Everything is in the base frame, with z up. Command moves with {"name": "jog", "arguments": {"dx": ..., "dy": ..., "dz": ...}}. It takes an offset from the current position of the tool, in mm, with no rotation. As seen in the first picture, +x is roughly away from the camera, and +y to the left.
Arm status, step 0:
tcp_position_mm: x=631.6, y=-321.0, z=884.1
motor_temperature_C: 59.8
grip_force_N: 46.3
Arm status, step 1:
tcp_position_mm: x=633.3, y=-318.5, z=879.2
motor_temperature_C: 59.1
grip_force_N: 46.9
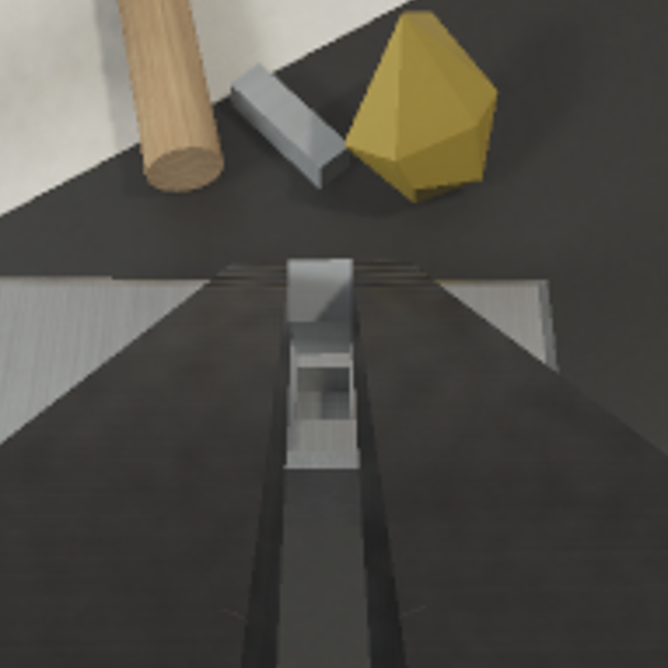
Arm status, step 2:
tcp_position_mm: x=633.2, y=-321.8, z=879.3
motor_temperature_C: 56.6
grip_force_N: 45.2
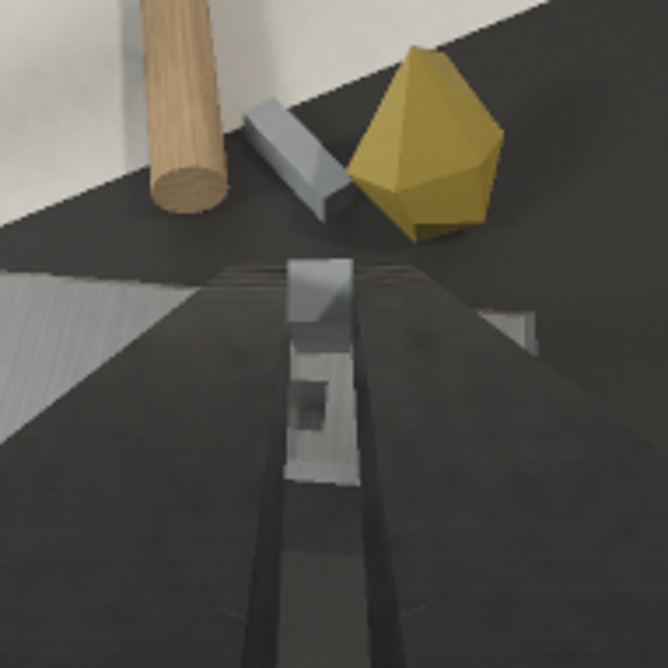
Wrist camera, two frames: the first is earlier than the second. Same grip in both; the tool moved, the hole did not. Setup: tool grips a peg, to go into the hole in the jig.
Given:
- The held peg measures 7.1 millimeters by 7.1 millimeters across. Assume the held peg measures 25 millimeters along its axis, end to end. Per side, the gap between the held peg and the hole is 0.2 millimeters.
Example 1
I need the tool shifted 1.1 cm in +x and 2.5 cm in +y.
{"name": "jog", "arguments": {"dx": 11.0, "dy": 25.0, "dz": 0.0}}
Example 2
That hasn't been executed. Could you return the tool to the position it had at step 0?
{"name": "jog", "arguments": {"dx": -1.6, "dy": 0.8, "dz": 4.8}}
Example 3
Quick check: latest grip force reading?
45.2 N
